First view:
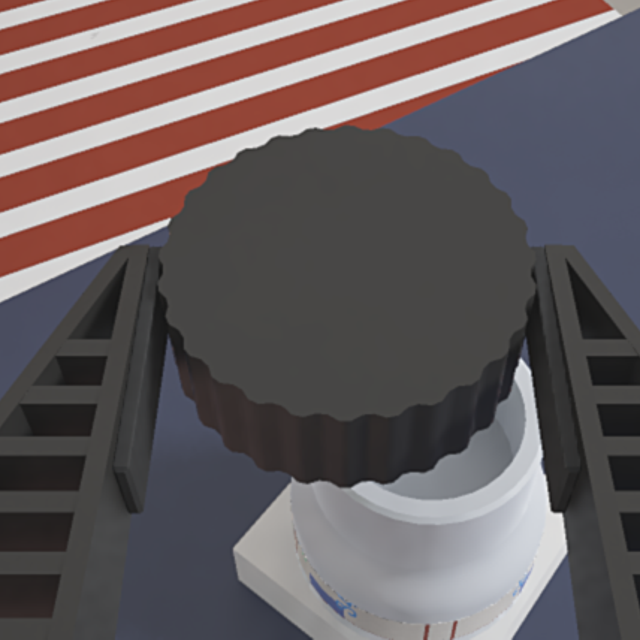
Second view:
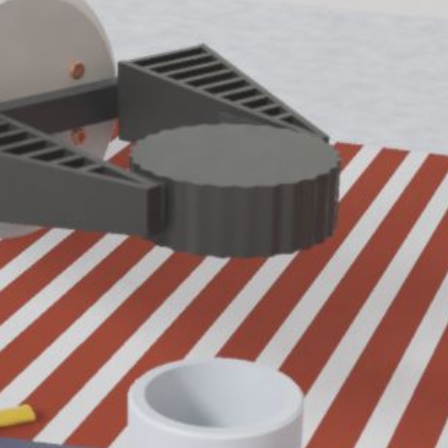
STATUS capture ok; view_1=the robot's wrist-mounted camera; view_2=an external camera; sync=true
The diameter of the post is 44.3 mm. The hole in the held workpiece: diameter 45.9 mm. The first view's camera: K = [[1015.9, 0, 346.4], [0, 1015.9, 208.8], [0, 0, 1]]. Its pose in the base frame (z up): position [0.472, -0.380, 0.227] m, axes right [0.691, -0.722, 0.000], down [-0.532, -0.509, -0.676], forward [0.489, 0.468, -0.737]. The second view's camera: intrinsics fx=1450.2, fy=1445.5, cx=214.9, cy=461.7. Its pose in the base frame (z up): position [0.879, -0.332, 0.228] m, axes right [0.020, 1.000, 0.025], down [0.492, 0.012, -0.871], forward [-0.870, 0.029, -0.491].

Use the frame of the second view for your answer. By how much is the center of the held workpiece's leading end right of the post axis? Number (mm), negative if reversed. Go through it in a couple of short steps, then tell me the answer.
Leading end at (233, 221), post at (216, 394)
Gap along the axis ≈ 39.2 mm
Pushed straight on, it lands at (228, 364)
Its miss has a component of 11.4 px right
Scale that way ≈ 3.91 px/mm
Offset = 11.4 / 3.91 = 2.9 mm
=> 2.9
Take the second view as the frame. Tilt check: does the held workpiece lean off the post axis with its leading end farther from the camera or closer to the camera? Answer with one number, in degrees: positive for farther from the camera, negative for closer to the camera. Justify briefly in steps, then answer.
Leading end at (233, 221)
10 mm back along its center line: (234, 182)
If it were straight, that would be at (234, 182)
The difference has a component of 0.1 px farther from the camera
At about 1.32 px/mm, that's 0.1 / 1.32 = 0.1 mm
Its top leans asin(0.1 / 10) = 1° that way, so its leading end points closer to the camera
=> -1
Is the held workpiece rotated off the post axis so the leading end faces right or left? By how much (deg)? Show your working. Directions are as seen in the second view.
Leading end at (233, 221)
10 mm back along its center line: (234, 182)
If it were straight, that would be at (234, 182)
The difference has a component of 0.3 px left
At about 4.09 px/mm, that's 0.3 / 4.09 = 0.1 mm
Its top leans asin(0.1 / 10) = 1° that way, so its leading end points right
=> right, 1°
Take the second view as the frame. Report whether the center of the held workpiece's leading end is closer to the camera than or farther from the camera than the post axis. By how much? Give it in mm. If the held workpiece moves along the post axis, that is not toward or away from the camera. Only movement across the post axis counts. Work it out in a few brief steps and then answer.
The second view: leading end at (233, 221), post at (216, 394)
The first view: leading end at (347, 328), post at (426, 408)
Let g be the gap along the axis, d the offset away from the second view's camera, and s the offset to the right in the second view
s ≈ 2.9 mm
In the second view it looks 42.9 mm out along the axis: 0.89 g + 0.45 d = 42.9
In the first view it looks 10.2 mm out along the axis: 0.53 g - 0.68 d + 0.52 s = 10.2
Solving: g = 39.2 mm, d = 17.8 mm
=> farther, 17.8 mm
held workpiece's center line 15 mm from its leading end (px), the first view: (347, 265)
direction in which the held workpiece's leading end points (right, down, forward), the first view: [0.00, 0.67, 0.74]
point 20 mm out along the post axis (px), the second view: (218, 320)
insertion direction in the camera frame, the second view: [-0.02, 0.87, 0.49]
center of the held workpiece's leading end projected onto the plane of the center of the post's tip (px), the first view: (347, 458)
